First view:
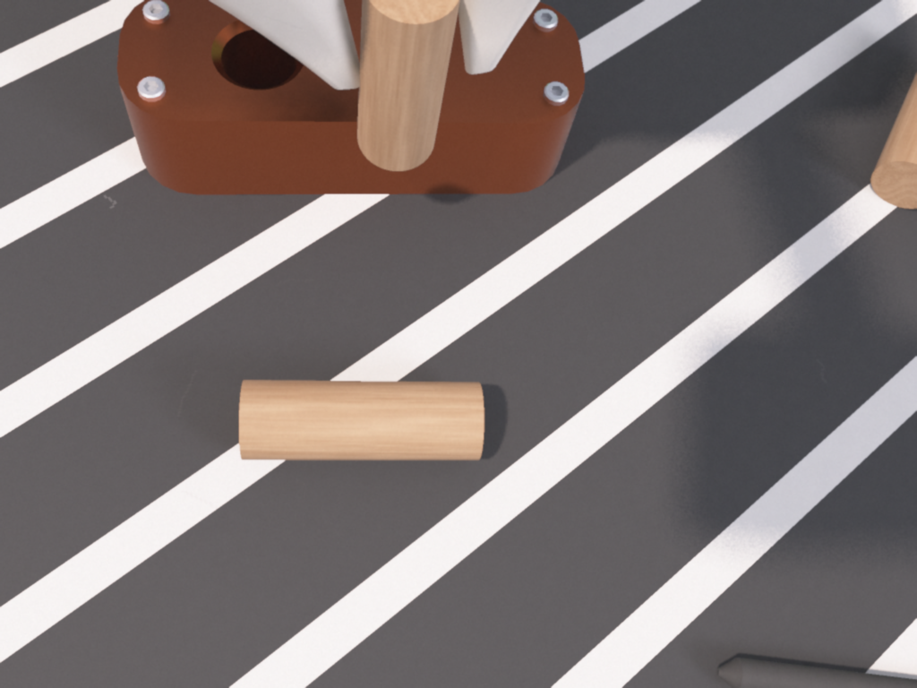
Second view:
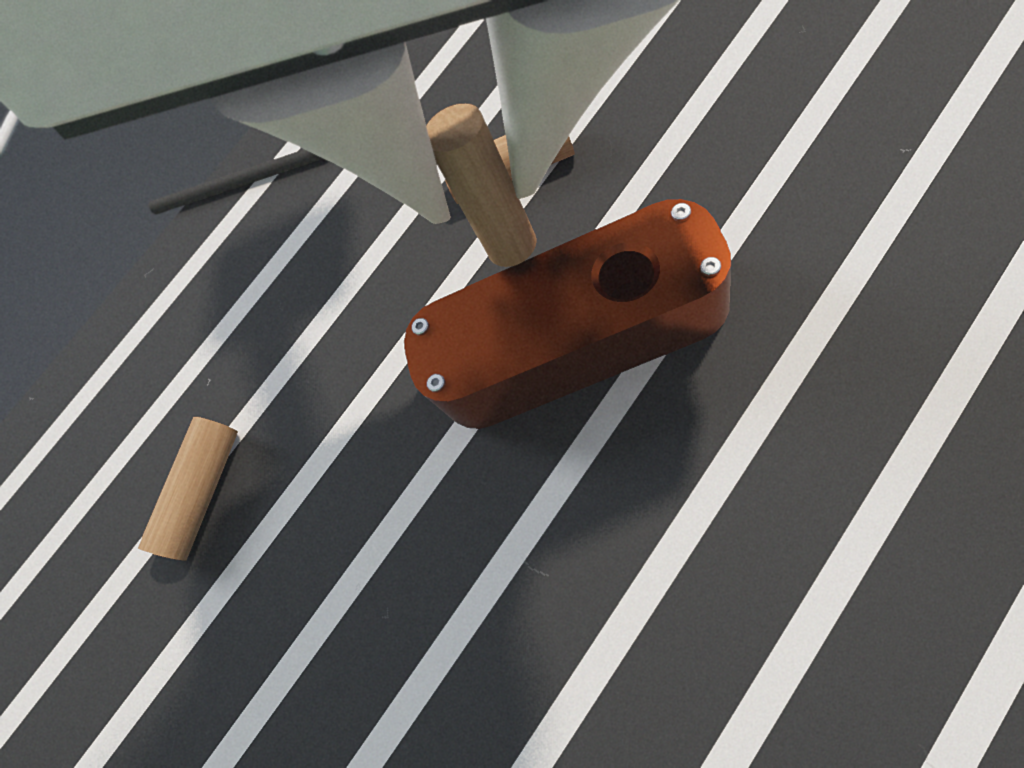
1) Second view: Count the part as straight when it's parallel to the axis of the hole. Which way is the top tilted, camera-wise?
Away from the camera.
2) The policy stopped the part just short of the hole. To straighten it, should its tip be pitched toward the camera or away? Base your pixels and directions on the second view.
Its tip should be pitched away from the camera.
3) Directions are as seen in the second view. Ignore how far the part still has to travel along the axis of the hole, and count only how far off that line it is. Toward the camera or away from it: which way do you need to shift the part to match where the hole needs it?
Toward
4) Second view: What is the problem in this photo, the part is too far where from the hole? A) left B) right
A
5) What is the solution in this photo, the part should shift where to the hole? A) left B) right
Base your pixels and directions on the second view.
B
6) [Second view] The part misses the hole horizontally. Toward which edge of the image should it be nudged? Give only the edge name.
right
